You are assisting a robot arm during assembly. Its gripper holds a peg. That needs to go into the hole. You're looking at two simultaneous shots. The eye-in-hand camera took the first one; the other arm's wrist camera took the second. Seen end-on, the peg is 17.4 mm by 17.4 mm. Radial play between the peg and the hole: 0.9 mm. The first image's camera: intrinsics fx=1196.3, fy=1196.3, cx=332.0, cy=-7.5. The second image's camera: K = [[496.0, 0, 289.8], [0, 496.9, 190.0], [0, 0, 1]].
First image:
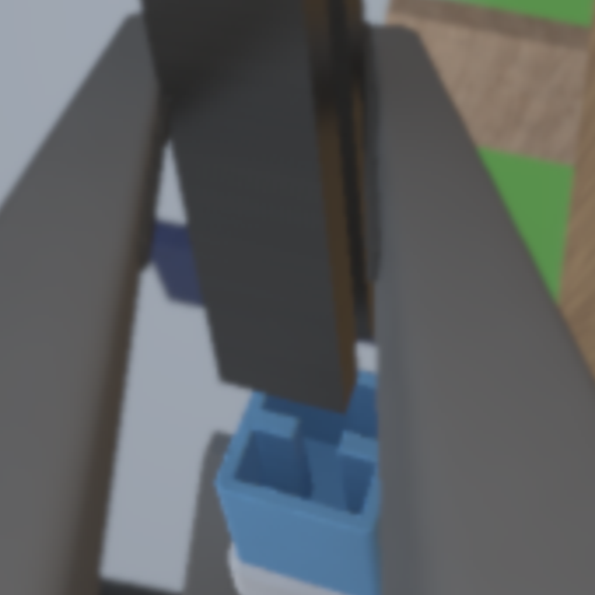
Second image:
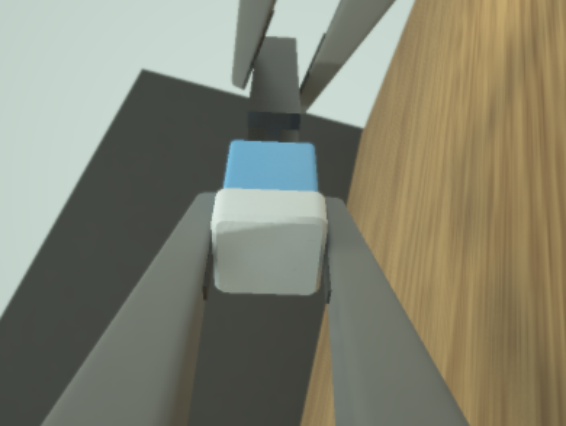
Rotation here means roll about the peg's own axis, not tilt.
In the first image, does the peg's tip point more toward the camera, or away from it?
away
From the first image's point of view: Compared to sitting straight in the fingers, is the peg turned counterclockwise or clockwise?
clockwise
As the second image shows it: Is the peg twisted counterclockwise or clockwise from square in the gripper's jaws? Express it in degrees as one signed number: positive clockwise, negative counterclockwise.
-19
